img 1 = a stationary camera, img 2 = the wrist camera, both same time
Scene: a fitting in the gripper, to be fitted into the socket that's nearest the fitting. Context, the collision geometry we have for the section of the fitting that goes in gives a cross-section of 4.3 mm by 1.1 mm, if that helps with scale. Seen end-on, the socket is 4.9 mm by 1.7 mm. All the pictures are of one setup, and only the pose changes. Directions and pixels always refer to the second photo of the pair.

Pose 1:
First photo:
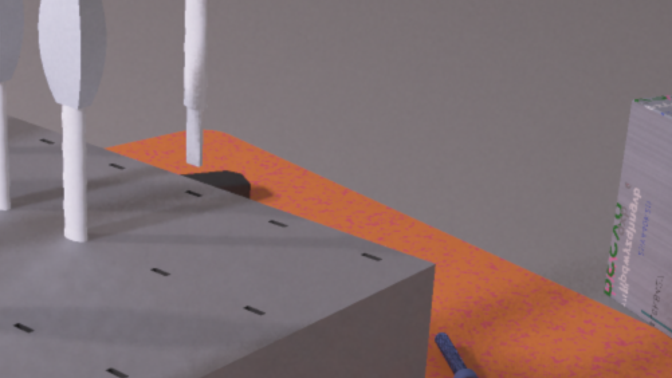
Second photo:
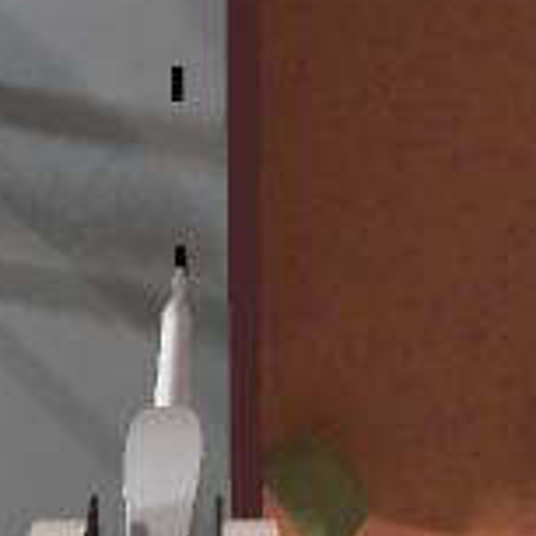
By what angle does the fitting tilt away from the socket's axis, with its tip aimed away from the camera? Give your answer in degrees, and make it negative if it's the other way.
0

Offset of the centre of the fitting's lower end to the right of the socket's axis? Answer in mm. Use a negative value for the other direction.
0.0

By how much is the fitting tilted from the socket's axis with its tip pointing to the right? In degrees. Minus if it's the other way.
0

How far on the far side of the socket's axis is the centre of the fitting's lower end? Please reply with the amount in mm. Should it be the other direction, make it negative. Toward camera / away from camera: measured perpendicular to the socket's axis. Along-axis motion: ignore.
0.0

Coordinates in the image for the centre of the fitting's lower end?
[179, 281]

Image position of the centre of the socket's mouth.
[180, 262]

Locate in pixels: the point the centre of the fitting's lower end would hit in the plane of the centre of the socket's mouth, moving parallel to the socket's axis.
[180, 262]

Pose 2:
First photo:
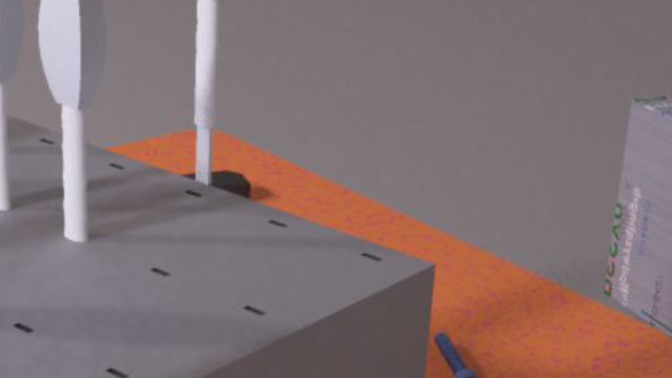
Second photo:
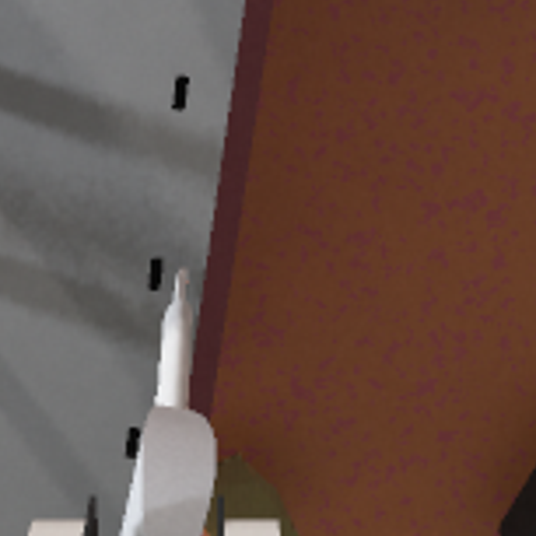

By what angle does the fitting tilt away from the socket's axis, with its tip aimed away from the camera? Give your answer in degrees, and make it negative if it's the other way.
0

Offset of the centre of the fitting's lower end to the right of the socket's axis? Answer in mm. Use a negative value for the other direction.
3.5

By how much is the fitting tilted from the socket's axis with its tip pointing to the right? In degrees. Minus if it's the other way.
-1

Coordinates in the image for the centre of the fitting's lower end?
[180, 281]

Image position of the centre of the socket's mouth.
[155, 274]

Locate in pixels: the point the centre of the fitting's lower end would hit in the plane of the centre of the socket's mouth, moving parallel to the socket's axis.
[180, 276]

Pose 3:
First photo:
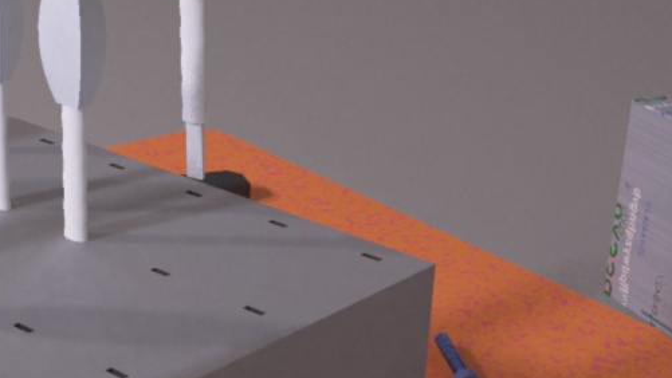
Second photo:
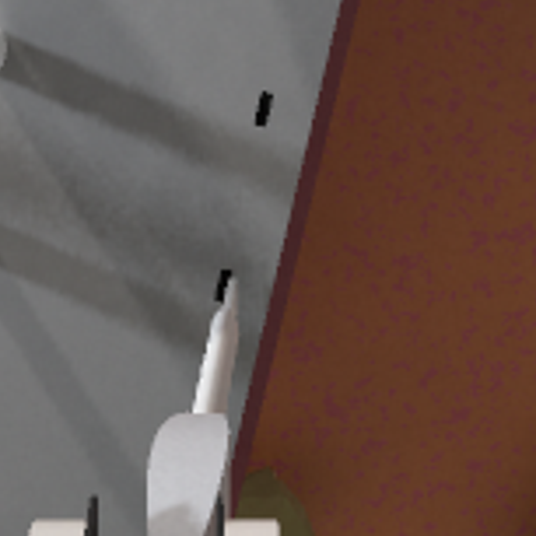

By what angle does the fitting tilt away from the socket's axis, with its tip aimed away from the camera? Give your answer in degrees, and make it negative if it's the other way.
1

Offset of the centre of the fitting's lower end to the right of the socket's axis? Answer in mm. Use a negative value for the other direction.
1.4

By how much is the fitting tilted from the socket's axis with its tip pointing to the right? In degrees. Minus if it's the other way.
3

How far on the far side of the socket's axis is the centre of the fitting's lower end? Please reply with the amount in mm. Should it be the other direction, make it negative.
-0.4

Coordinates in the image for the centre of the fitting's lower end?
[232, 293]

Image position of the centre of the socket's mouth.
[223, 285]

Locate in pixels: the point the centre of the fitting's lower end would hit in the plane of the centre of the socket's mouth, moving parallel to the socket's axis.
[233, 283]

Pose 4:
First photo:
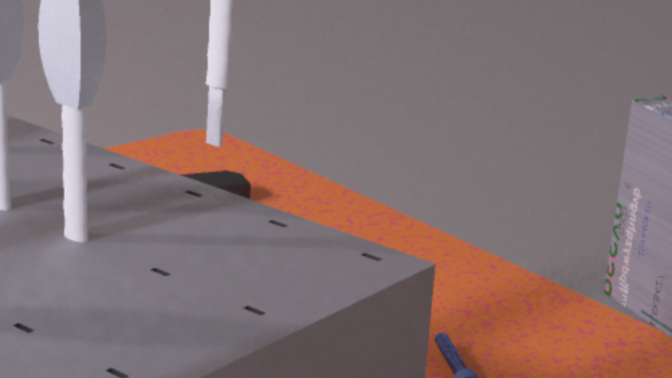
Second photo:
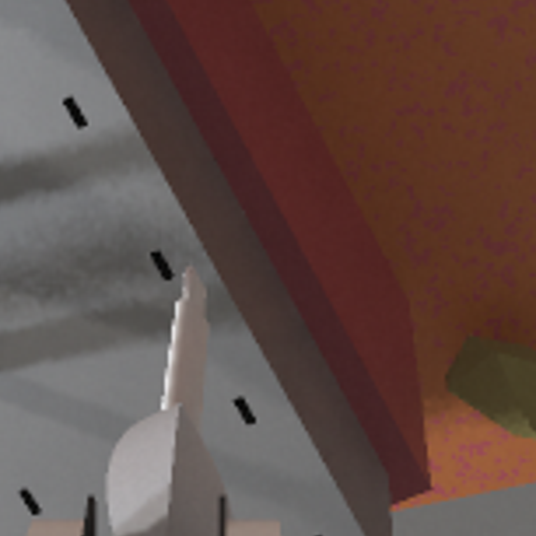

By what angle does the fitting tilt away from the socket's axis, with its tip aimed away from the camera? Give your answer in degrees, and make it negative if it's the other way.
3

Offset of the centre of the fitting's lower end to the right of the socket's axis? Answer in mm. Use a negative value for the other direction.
5.0

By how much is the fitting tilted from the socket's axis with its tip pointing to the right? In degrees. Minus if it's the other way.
-2

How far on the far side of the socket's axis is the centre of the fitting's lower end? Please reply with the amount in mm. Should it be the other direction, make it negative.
-4.1

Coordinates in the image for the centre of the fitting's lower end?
[196, 279]

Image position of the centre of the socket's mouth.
[162, 265]

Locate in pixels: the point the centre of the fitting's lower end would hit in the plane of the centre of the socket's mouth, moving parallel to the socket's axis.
[202, 248]
